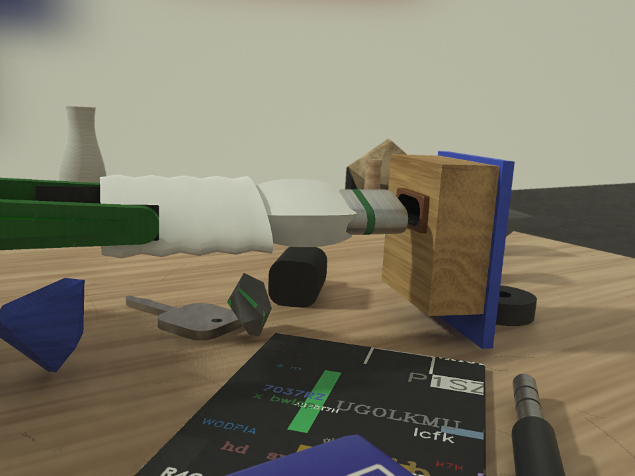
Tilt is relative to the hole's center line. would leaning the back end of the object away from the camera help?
yes

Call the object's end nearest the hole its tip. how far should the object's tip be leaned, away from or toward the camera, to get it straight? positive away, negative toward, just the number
-5°

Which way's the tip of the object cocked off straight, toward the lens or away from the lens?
Away

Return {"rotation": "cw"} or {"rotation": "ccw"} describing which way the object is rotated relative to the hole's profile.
{"rotation": "cw"}

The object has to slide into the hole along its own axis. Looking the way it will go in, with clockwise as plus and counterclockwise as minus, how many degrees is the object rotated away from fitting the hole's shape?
+22°

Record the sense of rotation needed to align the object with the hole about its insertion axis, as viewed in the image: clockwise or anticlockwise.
anticlockwise

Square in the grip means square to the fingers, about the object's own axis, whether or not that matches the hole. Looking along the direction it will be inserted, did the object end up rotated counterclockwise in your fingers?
No

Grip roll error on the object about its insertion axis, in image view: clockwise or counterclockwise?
clockwise

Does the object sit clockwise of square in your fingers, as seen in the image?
Yes

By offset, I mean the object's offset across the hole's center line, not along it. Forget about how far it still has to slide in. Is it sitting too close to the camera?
Yes

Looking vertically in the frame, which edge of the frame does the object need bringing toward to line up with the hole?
The top edge

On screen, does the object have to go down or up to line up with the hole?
Up

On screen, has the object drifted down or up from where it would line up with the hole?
Down
